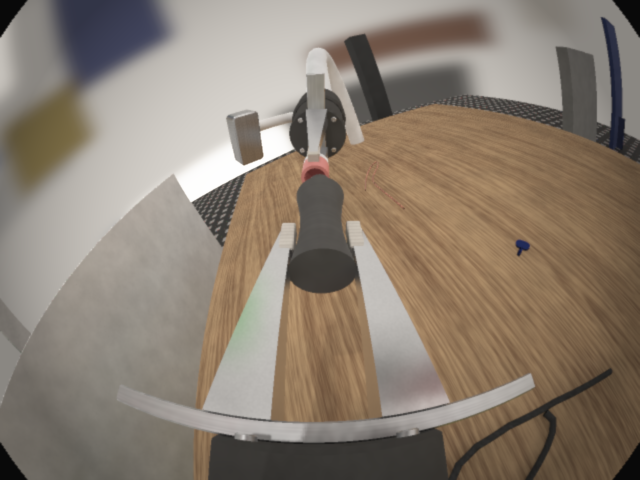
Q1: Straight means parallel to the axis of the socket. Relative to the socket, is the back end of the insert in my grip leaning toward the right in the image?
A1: Yes

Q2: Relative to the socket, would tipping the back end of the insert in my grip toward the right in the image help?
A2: No

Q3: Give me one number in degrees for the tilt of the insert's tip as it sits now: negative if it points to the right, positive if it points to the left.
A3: +2°

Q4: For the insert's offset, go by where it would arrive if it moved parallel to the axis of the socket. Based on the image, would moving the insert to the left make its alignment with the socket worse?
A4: No

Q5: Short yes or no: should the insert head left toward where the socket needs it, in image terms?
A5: Yes

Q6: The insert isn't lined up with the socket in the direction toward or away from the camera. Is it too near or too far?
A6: Too near

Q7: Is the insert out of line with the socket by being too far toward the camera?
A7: Yes

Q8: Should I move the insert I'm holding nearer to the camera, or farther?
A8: I should move it farther.
